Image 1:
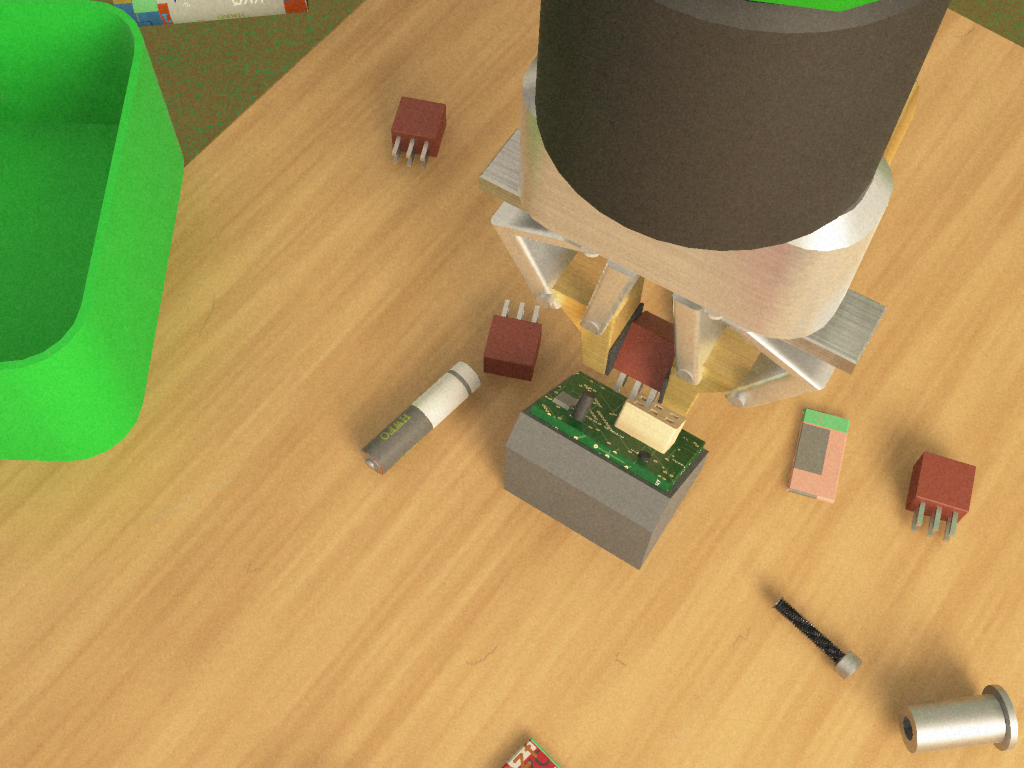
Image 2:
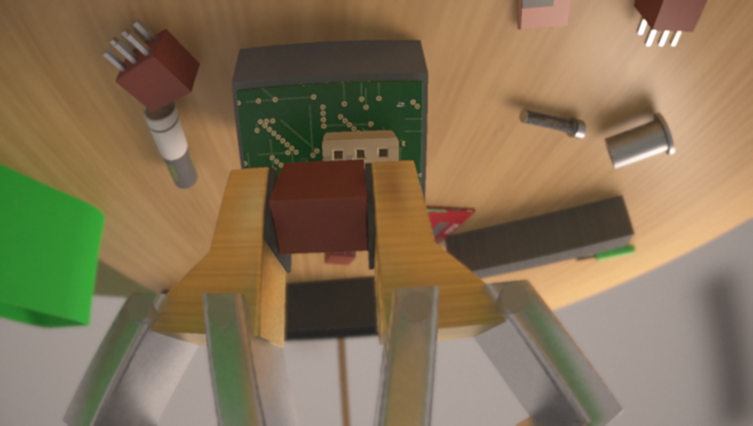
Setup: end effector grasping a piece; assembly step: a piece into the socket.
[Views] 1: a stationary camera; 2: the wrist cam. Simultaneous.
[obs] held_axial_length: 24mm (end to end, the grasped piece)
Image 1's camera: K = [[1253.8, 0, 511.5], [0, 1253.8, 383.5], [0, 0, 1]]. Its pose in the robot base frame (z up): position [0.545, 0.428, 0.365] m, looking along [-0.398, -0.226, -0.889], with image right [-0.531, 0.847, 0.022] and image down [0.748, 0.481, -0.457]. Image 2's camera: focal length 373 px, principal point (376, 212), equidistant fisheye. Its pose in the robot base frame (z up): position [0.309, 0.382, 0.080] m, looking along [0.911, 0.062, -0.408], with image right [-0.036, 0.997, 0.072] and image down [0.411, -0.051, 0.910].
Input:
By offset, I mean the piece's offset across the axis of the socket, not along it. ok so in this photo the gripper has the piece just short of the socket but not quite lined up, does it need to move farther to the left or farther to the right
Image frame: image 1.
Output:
farther to the right
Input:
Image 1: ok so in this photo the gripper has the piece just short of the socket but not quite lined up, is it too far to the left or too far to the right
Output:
too far to the left
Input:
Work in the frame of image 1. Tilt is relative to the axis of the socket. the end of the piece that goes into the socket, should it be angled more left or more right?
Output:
left
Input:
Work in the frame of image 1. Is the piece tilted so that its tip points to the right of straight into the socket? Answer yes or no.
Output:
yes
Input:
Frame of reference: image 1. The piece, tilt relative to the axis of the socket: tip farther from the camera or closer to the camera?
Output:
farther
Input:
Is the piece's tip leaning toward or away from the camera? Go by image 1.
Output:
It's leaning away from the camera.
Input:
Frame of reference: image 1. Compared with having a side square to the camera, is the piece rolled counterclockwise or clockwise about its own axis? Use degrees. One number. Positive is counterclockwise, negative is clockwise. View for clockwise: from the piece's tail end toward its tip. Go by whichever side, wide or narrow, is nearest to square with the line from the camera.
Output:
-9
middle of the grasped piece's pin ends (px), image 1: (634, 395)
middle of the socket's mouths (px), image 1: (656, 409)
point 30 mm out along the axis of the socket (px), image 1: (700, 322)
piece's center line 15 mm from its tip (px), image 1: (652, 353)
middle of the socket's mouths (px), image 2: (361, 164)
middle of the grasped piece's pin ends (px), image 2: (327, 169)
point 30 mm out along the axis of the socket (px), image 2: (369, 222)
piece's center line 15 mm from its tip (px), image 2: (323, 202)
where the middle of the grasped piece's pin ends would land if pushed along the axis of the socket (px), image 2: (328, 168)
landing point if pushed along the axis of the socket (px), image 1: (633, 397)
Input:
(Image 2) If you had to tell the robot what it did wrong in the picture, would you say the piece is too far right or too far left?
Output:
I'd say it's too far left.
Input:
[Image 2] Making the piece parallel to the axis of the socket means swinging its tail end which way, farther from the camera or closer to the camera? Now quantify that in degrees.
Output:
7° closer
